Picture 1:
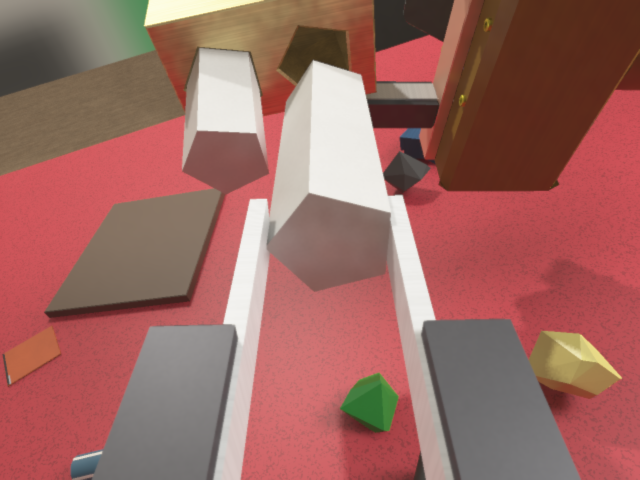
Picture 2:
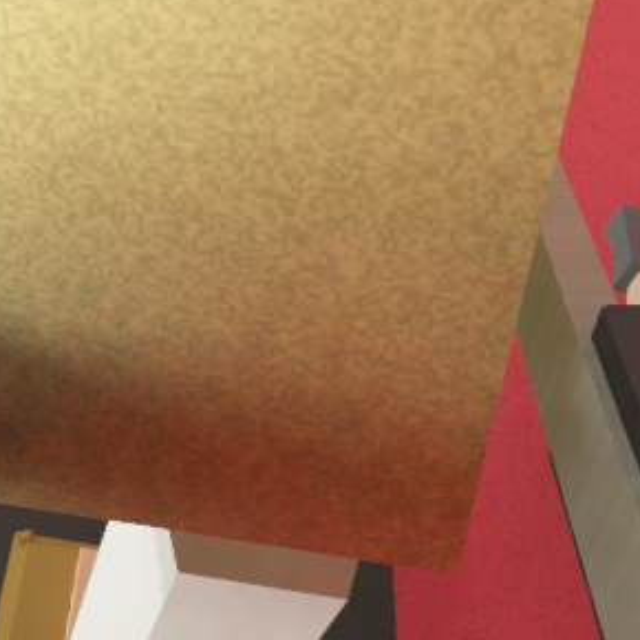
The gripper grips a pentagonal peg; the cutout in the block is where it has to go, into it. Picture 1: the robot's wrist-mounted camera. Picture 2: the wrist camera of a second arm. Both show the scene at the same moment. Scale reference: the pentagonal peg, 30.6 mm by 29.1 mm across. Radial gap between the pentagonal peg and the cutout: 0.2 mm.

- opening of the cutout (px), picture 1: (317, 61)
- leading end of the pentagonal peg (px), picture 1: (327, 100)
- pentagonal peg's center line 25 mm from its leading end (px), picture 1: (328, 128)
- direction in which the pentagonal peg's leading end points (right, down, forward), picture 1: [0.00, -0.64, 0.77]
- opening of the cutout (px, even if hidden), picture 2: (240, 331)
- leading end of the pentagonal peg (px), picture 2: (265, 474)
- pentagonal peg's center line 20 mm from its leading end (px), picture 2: (226, 550)
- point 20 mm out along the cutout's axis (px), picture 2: (235, 456)
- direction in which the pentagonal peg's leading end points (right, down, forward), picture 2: [0.23, -0.74, -0.63]
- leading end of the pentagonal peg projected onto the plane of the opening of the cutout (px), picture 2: (273, 336)
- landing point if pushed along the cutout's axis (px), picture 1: (318, 69)
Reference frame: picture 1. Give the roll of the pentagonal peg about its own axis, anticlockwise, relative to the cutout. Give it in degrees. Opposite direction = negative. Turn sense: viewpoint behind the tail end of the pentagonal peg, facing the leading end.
-7
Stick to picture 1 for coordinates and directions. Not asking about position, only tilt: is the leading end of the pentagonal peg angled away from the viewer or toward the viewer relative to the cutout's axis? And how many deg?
14° away
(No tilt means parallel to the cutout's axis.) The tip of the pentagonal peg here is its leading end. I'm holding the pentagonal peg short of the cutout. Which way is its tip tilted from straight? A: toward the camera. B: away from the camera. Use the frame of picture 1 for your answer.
B
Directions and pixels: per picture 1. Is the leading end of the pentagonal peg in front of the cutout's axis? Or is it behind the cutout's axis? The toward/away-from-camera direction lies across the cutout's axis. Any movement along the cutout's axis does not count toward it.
behind
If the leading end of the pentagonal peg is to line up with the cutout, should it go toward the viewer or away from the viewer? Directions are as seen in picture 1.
toward
